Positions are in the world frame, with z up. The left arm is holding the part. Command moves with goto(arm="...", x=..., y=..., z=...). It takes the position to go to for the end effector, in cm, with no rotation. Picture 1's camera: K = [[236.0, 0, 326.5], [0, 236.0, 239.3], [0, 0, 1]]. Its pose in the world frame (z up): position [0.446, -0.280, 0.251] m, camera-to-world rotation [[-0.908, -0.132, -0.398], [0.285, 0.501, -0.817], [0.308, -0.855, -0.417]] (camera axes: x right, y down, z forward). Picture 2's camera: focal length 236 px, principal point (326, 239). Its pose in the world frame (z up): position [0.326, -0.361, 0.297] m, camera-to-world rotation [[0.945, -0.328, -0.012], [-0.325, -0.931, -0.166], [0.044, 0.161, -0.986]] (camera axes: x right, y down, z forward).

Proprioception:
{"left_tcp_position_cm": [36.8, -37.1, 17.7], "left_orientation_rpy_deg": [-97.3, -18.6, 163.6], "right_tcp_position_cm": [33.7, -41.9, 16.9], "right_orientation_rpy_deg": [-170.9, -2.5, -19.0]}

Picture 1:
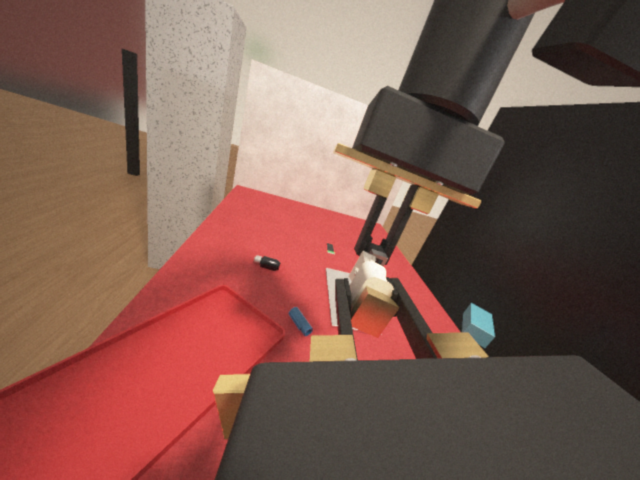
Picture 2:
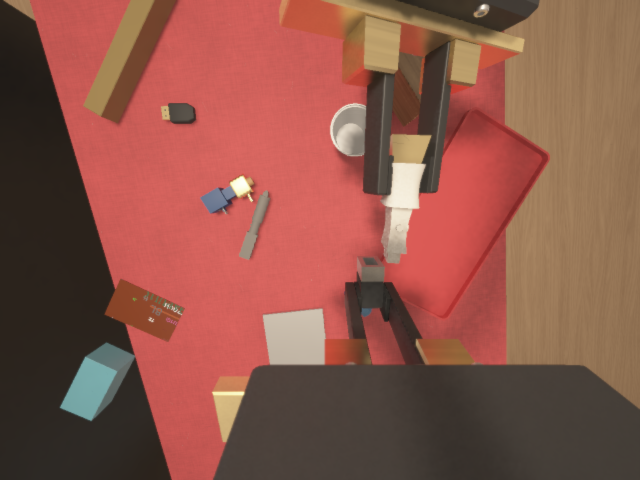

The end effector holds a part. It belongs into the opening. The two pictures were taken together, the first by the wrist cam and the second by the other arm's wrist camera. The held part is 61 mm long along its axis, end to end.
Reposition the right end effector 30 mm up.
goto(arm="right", x=33.7, y=-41.9, z=19.9)
